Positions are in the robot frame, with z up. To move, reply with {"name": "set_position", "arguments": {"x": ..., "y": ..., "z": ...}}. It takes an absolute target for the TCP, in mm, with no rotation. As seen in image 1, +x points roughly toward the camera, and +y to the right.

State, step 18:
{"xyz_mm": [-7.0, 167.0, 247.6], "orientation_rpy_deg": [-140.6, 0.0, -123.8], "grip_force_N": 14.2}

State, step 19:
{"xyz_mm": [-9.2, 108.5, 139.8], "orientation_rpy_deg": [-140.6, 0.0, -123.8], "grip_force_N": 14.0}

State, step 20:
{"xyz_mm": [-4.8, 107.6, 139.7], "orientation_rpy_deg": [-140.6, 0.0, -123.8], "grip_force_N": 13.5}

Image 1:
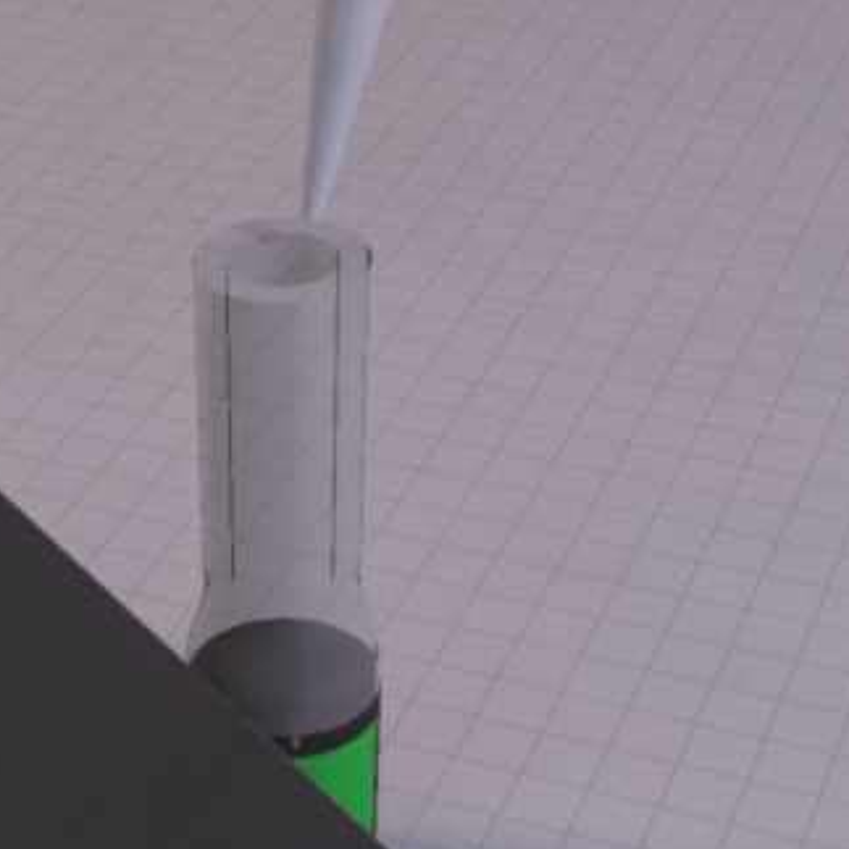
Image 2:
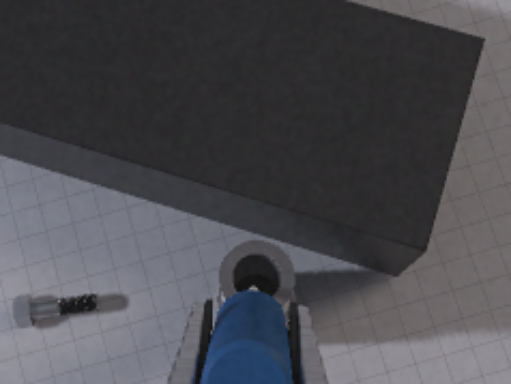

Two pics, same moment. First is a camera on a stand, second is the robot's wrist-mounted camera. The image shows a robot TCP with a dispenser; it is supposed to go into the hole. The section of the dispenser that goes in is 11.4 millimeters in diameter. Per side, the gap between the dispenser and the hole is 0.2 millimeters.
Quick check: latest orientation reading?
[-140.6, 0.0, -123.8]

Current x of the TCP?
-4.8 mm

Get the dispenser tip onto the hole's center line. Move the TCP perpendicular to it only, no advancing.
{"name": "set_position", "arguments": {"x": -2.1, "y": 105.0, "z": 139.7}}
